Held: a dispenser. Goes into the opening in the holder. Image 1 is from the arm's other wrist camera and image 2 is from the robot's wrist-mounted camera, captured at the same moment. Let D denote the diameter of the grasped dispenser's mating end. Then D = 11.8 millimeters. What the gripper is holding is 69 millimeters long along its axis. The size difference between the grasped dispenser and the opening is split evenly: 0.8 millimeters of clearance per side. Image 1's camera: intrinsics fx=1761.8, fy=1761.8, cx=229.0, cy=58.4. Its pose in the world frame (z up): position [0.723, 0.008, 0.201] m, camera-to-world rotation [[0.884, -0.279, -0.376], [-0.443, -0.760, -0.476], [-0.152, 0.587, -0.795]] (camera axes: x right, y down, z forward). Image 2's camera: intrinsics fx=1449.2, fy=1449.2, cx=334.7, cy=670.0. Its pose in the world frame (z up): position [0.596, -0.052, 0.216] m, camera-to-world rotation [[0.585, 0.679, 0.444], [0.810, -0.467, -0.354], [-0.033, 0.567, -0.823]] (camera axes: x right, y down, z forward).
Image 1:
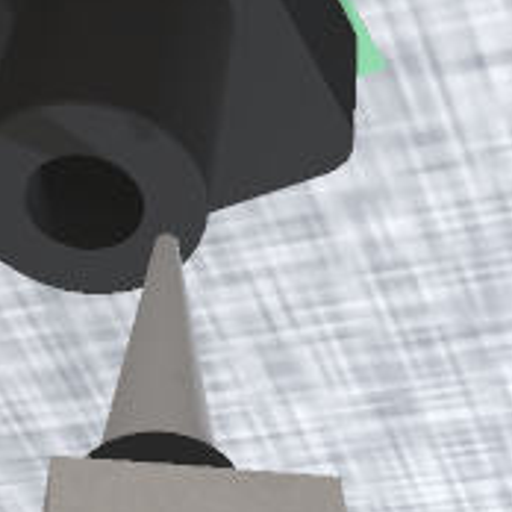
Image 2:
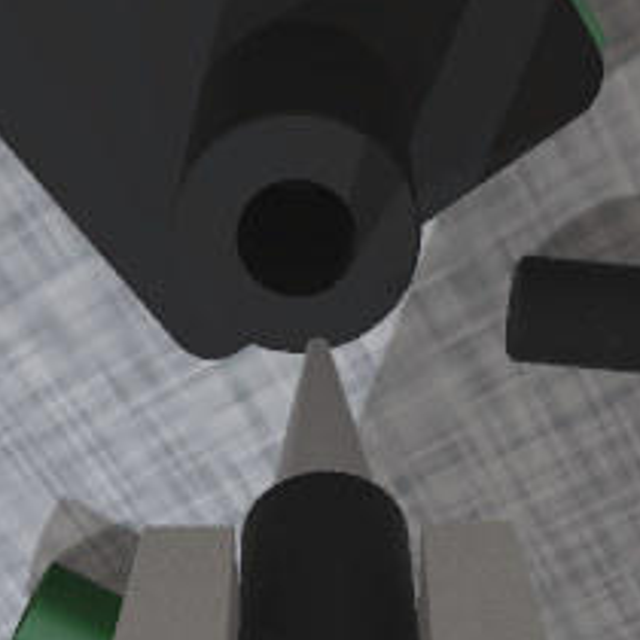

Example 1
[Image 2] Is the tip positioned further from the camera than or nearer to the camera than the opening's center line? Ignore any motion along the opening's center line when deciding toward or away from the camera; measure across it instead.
Further
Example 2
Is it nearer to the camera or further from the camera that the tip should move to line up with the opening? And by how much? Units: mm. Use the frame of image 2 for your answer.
10 mm nearer
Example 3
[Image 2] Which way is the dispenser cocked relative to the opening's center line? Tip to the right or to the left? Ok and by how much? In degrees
1° left
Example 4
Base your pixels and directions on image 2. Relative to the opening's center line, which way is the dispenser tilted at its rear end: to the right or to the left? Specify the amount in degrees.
1° right
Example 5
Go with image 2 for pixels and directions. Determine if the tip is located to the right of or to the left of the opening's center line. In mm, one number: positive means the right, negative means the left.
2
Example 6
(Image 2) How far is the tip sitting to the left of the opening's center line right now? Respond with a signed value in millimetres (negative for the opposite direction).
-2
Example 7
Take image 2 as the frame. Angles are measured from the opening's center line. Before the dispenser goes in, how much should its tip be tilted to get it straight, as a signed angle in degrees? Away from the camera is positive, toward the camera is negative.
+5°
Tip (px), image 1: [166, 242]
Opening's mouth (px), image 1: [84, 203]
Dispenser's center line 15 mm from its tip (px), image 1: [162, 341]
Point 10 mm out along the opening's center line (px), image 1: [69, 263]
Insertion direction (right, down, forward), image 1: [0.08, -0.56, 0.82]
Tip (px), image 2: [318, 346]
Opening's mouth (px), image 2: [297, 239]
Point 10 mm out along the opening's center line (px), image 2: [296, 276]
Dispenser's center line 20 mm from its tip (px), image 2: [321, 451]
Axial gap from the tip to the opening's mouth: 6 mm
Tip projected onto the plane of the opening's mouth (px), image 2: [317, 321]
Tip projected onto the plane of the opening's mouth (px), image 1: [173, 203]
